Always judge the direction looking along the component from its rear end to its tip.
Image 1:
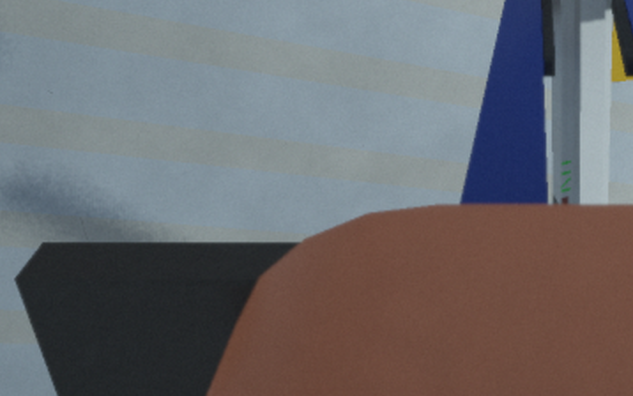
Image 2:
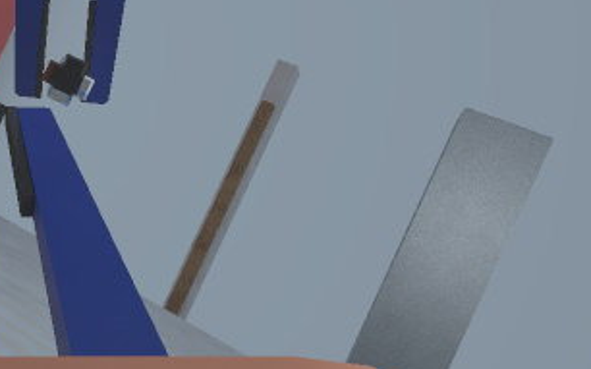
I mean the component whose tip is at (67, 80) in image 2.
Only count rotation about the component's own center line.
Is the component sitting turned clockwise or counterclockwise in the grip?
counterclockwise
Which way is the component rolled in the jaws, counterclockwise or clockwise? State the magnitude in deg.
counterclockwise, 20°
